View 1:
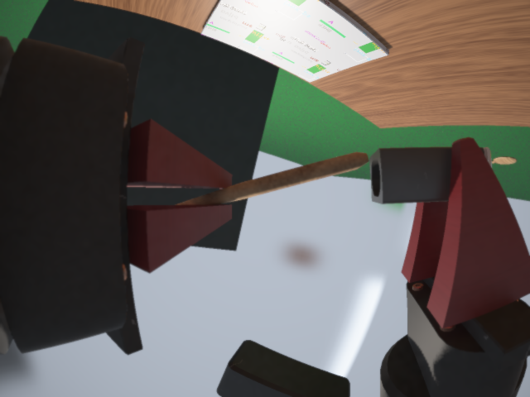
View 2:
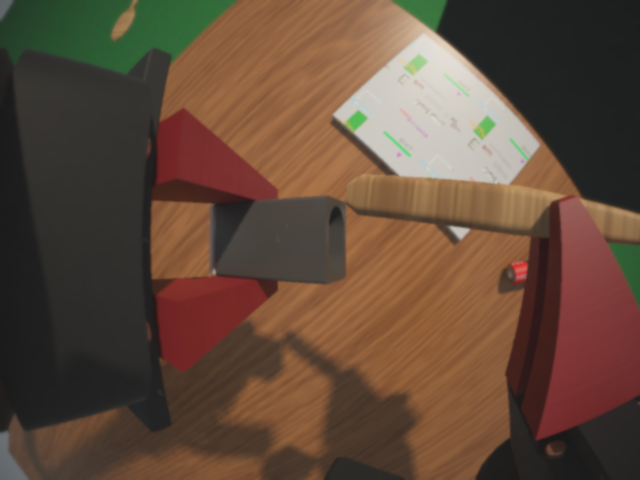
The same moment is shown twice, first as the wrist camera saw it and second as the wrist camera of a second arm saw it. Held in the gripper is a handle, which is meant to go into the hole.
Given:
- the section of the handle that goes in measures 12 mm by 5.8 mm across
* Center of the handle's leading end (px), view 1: (365, 158)
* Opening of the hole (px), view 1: (375, 177)
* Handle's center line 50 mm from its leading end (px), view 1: (240, 191)
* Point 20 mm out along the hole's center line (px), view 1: (315, 180)
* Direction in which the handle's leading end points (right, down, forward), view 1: [0.96, -0.25, -0.14]
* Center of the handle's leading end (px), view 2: (349, 193)
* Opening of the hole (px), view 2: (336, 240)
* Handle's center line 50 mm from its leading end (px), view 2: (527, 211)
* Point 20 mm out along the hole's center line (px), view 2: (411, 240)
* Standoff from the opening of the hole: 0.0010 m
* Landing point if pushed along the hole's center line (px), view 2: (346, 194)
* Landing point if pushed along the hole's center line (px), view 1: (368, 158)
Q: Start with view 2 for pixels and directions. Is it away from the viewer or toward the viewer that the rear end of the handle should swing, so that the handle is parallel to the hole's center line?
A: Away
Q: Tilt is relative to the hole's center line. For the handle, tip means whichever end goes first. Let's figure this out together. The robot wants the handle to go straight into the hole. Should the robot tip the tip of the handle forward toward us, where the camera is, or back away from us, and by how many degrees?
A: Forward toward us, 13 degrees.
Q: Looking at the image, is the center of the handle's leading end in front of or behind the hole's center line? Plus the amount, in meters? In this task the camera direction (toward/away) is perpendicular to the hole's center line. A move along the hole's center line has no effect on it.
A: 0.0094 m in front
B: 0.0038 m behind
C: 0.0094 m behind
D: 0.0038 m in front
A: C
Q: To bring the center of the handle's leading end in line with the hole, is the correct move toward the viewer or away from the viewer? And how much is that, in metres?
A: Toward, 0.0094 m
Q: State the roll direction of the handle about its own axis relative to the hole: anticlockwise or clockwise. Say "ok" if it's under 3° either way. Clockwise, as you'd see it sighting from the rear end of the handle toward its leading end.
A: ok
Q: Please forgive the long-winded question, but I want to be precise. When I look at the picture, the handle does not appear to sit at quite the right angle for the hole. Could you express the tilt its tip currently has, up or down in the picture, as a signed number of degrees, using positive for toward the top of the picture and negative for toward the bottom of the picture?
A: +7°
